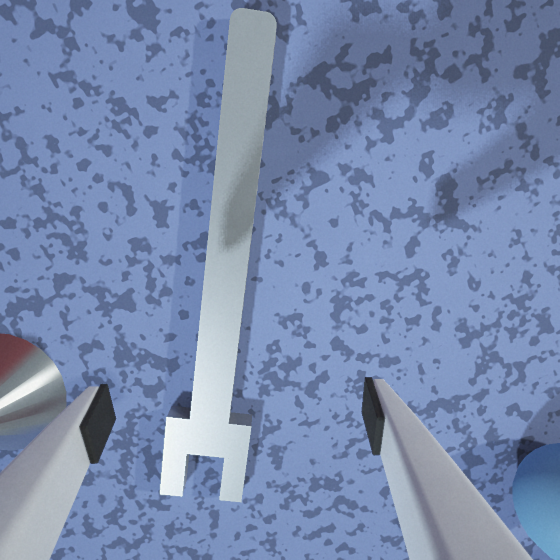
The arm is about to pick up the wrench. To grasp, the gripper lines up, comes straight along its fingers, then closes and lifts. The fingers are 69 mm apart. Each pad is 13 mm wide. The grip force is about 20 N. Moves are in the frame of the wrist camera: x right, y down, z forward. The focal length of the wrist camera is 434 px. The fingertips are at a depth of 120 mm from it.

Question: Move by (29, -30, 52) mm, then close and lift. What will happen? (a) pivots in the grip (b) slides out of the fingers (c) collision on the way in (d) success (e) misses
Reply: c
